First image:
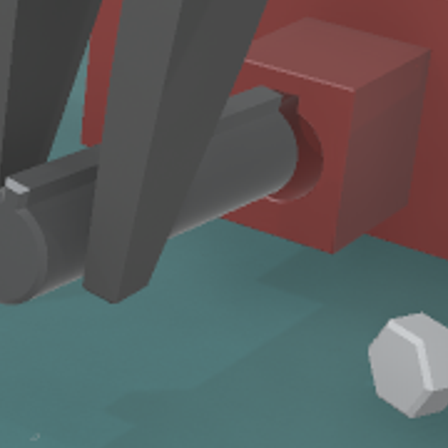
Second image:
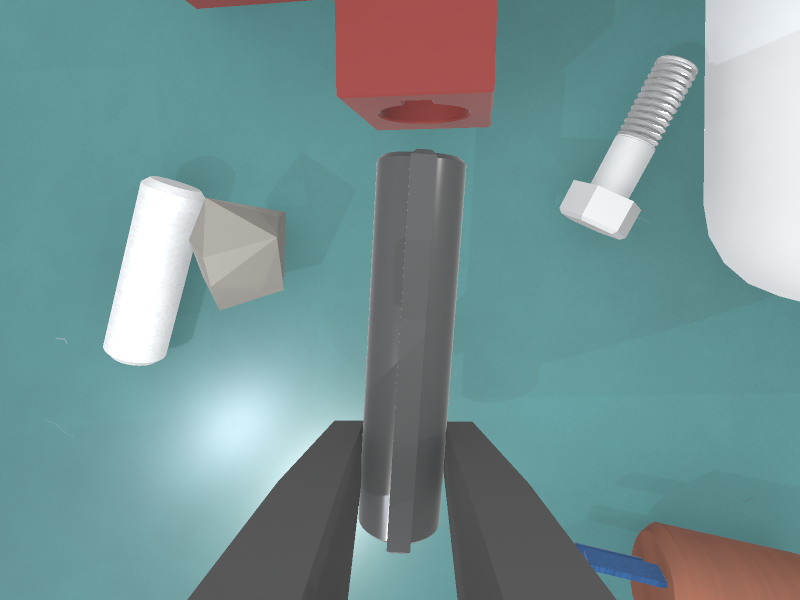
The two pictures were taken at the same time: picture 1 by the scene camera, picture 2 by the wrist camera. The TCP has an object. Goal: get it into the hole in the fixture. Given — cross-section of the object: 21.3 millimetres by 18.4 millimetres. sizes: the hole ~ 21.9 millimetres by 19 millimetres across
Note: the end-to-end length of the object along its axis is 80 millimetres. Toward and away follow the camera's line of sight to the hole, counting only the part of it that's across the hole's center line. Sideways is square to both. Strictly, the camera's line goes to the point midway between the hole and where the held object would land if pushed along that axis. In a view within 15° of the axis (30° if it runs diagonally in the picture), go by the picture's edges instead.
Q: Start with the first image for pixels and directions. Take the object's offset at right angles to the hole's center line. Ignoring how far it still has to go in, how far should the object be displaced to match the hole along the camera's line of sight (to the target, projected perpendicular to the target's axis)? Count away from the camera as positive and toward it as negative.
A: +2.8 mm
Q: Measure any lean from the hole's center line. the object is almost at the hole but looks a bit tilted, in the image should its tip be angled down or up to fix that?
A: its tip should be angled up.
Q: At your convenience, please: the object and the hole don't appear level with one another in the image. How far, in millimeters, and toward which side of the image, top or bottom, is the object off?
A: Toward the top, 3.1 mm
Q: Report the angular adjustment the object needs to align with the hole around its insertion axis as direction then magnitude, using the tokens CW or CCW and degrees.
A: CCW 9
